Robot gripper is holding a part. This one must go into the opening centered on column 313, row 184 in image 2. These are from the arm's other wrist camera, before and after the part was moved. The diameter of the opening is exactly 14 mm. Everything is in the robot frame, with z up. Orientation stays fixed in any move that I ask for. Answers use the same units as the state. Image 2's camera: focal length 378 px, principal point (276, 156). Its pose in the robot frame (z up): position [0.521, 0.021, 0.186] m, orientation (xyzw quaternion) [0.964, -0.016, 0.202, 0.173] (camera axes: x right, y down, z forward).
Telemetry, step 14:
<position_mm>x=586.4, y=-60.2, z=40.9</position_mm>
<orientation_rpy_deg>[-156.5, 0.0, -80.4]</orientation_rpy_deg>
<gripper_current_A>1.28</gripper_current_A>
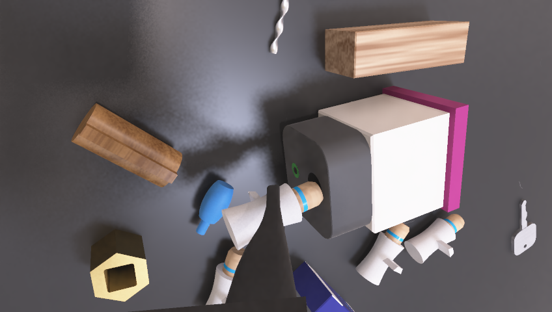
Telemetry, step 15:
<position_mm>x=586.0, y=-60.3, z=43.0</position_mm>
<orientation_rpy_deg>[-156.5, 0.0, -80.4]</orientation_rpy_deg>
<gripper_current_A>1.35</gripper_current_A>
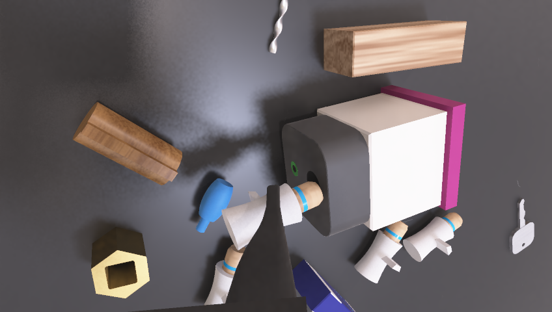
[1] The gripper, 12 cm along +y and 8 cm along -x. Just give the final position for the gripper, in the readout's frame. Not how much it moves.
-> x=506.0, y=59.7, z=43.0
